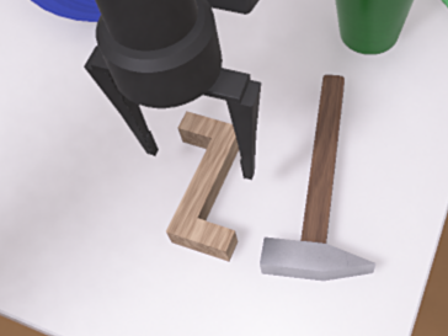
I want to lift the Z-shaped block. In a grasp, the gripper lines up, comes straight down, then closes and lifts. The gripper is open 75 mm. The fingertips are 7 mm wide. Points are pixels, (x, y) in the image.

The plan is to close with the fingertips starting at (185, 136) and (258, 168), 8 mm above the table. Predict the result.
A finger hits the Z-shaped block on the way in.
